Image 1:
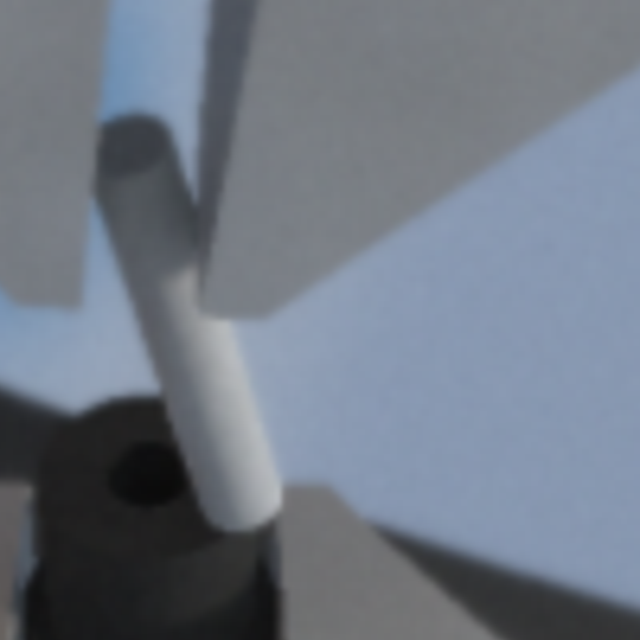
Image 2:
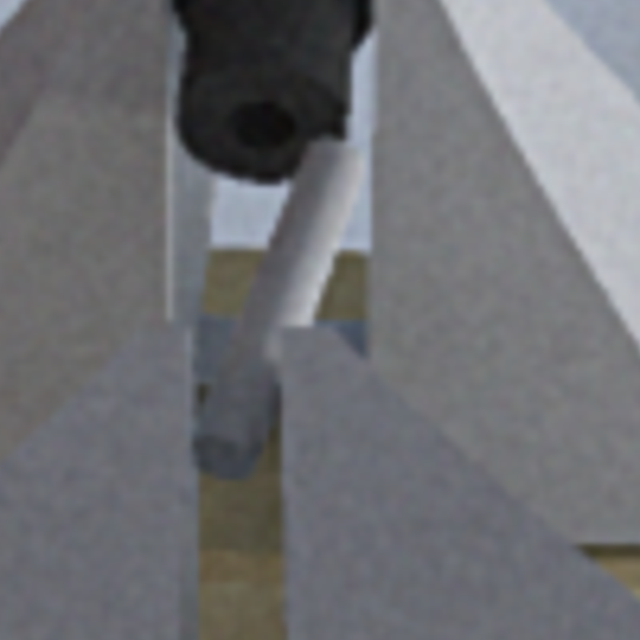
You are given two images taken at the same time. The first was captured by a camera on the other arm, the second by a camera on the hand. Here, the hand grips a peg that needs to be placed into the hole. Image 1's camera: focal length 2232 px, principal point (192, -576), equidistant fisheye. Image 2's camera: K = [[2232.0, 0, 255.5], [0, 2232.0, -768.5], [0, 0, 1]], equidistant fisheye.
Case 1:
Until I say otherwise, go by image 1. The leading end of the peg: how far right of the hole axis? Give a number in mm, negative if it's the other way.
5.0
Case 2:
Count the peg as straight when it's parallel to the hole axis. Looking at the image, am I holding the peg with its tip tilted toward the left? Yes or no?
No
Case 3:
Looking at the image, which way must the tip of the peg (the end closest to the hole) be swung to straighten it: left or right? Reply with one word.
left
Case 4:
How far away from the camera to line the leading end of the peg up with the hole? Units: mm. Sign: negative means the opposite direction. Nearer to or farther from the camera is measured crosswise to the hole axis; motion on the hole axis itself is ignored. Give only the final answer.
2.4
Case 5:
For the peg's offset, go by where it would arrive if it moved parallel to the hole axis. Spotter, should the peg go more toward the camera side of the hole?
No
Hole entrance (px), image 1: (147, 474)
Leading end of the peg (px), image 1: (241, 498)
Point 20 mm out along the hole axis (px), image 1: (141, 218)
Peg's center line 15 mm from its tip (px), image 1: (181, 315)
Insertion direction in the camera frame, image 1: [0.00, 0.91, 0.42]
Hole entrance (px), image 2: (261, 125)
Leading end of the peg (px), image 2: (335, 160)
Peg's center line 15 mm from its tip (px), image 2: (274, 319)
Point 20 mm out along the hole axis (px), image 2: (237, 349)
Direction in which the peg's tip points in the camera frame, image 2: [0.28, -0.36, 0.89]
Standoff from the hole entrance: 0.8 mm
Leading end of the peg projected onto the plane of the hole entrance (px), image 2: (335, 152)
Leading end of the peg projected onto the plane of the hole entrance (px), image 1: (241, 508)
